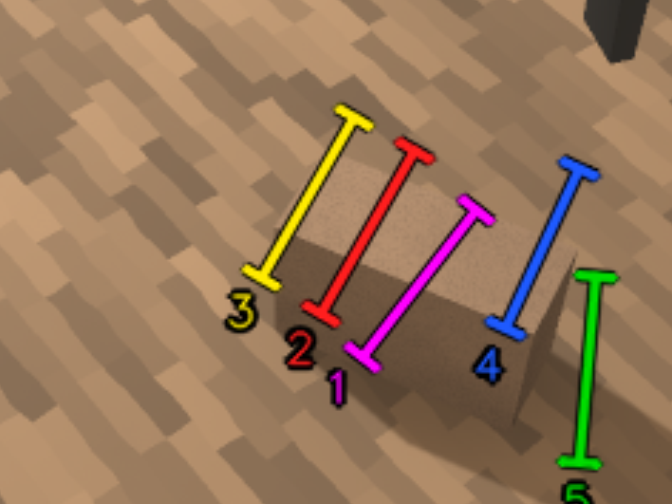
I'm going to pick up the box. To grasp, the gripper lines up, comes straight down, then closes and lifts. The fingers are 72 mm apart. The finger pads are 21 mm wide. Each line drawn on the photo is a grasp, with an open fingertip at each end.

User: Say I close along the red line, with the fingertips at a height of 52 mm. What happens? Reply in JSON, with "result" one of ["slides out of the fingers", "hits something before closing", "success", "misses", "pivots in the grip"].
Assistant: {"result": "success"}
